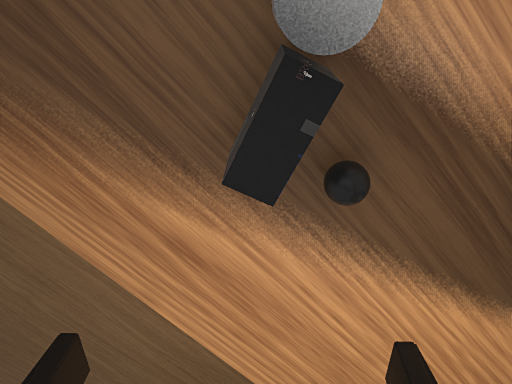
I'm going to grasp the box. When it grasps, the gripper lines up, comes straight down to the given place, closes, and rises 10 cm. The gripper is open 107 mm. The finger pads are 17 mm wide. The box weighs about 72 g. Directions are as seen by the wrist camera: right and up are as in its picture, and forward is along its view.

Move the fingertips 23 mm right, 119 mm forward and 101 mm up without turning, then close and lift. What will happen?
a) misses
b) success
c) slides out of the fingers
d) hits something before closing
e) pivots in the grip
b

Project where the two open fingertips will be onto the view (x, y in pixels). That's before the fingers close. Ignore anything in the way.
[201, 129] and [356, 130]
